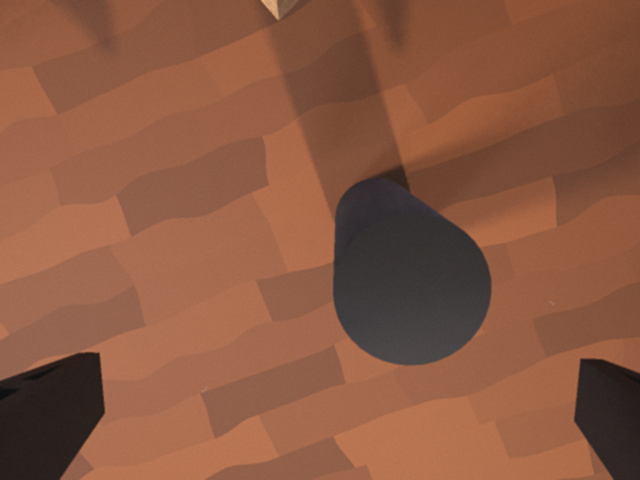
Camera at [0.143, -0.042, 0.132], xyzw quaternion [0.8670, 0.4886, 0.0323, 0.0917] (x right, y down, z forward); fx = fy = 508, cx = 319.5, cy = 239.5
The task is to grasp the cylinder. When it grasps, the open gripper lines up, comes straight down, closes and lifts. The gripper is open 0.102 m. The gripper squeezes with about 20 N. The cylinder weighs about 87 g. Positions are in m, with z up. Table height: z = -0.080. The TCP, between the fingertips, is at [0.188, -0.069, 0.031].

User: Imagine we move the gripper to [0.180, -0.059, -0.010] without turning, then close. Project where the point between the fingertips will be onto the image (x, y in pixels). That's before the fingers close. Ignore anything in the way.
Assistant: [351, 285]

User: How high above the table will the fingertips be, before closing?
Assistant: 0.070 m

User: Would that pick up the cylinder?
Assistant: Yes
